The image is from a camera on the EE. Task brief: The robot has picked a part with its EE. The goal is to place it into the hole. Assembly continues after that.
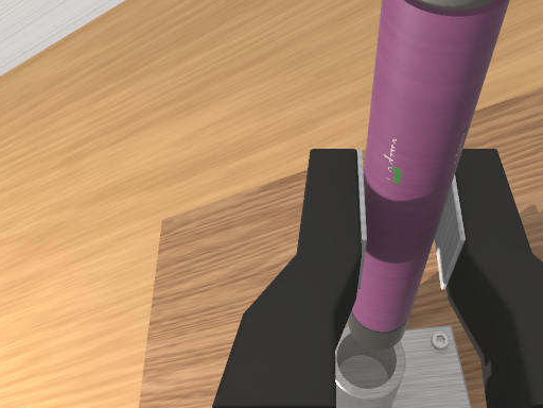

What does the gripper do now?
Shift the part 1 mm left and 7 mm to the near side. Then push it straight in.
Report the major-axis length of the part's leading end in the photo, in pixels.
50 px
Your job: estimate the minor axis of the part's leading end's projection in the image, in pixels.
47 px
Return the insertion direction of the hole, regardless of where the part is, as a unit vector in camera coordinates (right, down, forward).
[0.00, 0.59, 0.81]
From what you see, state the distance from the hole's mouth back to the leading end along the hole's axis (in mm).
6 mm
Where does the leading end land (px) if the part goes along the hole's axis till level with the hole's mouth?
[374, 331]
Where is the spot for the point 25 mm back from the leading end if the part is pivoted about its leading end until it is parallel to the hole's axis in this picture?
[385, 281]
